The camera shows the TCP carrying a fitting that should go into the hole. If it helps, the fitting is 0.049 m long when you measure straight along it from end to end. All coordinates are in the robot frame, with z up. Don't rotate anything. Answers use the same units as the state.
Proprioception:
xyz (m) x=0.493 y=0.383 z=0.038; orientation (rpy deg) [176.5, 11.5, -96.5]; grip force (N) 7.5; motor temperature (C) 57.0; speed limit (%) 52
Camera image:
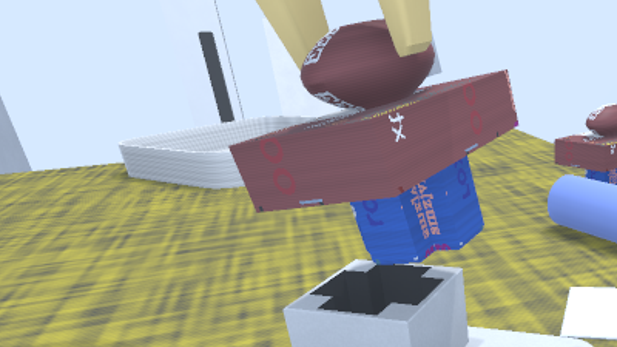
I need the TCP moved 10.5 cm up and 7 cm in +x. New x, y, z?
x=0.563 y=0.383 z=0.143
